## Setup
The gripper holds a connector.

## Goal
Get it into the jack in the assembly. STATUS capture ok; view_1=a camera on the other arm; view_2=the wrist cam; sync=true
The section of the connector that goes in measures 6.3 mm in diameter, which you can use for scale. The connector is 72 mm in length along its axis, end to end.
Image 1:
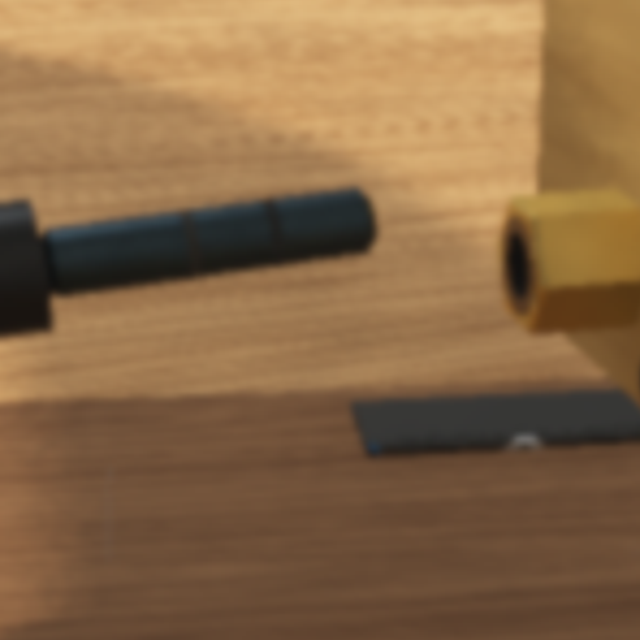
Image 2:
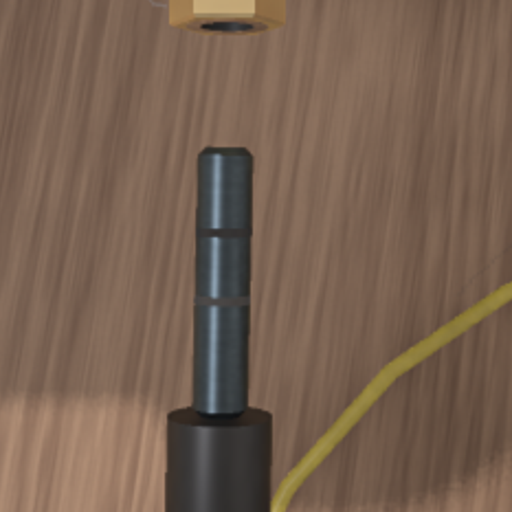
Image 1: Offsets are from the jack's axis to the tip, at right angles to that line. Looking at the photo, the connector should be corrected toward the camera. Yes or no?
No

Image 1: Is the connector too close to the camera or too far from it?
Too close

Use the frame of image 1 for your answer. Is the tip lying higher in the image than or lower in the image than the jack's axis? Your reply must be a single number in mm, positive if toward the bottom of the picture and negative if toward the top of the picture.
-5

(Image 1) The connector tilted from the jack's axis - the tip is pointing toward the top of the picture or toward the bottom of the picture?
up

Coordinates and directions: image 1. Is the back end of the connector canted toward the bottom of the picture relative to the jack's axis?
yes

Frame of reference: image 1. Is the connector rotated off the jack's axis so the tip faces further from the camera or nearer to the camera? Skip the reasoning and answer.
nearer

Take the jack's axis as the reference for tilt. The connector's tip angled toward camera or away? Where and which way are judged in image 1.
toward
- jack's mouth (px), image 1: [518, 265]
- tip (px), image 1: [371, 219]
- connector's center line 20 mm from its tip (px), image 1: [155, 249]
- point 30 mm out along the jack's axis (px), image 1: [209, 289]
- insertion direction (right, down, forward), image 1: [0.93, -0.12, 0.35]
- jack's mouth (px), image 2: [227, 26]
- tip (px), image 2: [225, 146]
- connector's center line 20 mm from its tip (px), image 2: [221, 325]
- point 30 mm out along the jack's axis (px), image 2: [225, 281]
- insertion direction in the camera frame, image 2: [0.00, -0.99, 0.12]
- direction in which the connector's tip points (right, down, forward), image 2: [0.02, -1.00, 0.05]
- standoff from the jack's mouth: 15 mm
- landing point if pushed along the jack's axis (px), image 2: [226, 17]
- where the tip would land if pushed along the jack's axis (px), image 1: [521, 209]

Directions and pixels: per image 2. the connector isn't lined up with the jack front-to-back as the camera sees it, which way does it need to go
back, away from the camera

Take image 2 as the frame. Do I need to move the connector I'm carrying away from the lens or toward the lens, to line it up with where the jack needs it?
I need to move it away from the lens.

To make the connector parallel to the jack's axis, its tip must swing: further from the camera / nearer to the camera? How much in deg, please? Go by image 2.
5° further

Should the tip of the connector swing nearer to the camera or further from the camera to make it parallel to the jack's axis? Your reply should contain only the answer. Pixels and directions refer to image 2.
further
